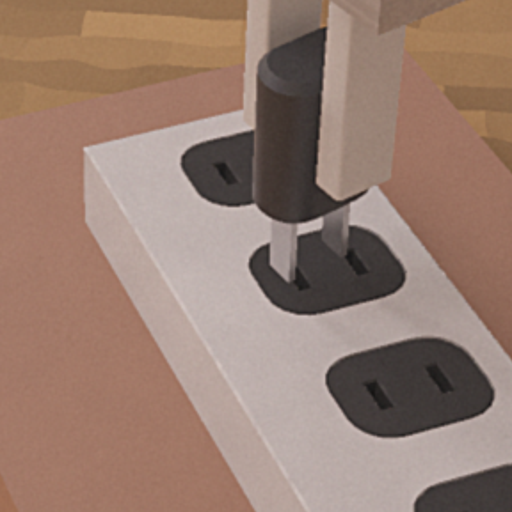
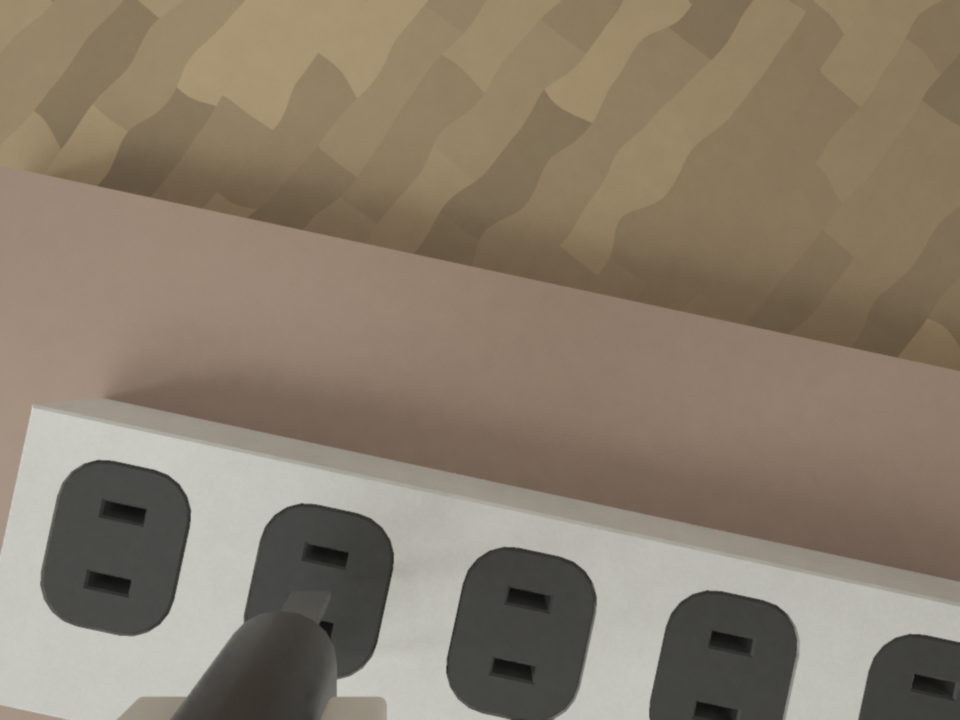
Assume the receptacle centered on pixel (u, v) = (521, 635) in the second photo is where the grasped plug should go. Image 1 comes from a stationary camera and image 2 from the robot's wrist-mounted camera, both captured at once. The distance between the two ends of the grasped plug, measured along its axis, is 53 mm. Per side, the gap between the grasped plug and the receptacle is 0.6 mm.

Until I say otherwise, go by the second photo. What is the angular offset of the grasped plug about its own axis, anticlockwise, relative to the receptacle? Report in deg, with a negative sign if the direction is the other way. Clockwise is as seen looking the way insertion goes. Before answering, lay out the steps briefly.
Across its tip, its midline runs from (293, 632) to (331, 631)
Matched to the receptacle, that would run from (293, 628) to (330, 635)
So it's rolled about 12° anticlockwise
Answer: 12
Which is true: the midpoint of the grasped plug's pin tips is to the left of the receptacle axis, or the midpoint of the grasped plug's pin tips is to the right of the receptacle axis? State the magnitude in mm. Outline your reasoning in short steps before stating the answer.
Tip at (312, 631), receptacle at (521, 635)
Gap along the axis ≈ 4.7 mm
Pushed straight in, it lands at (319, 620)
Its miss has a component of 200.3 px to the left
Scale that way ≈ 5.7 px/mm
Offset = 200.3 / 5.7 = 35.1 mm
Answer: left, 35.1 mm
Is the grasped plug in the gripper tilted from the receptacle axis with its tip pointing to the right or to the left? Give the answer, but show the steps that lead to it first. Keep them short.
Tip at (312, 631)
20 mm back along its center line: (280, 698)
If it were straight, that would be at (273, 691)
The difference has a component of 7.7 px to the right
At about 7.28 px/mm, that's 7.7 / 7.28 = 1.1 mm
Its rear end leans asin(1.1 / 20) = 3° that way, so its tip points to the left
Answer: left
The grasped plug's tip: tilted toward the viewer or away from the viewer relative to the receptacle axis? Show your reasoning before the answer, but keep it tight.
If it were straight, the grasped plug would be seen about 26° from end-on
It's seen about 27° from end-on
Its rear end leans 27 - 26 = 1° away from the viewer, so its tip points toward the viewer
Answer: toward
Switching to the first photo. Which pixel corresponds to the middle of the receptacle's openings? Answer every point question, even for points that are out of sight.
(409, 385)
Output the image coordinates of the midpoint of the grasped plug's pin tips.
(308, 260)
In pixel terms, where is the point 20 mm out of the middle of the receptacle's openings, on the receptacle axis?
(418, 307)
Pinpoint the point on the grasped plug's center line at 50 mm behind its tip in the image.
(319, 66)
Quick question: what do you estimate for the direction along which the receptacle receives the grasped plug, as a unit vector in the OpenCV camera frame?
[0.05, 0.76, 0.65]
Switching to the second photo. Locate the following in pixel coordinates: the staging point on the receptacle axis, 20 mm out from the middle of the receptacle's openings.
(529, 693)
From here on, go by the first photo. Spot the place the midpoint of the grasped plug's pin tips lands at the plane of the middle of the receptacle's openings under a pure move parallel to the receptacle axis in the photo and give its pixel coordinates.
(306, 278)
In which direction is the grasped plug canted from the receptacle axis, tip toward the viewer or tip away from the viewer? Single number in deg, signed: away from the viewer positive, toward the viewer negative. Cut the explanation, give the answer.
4
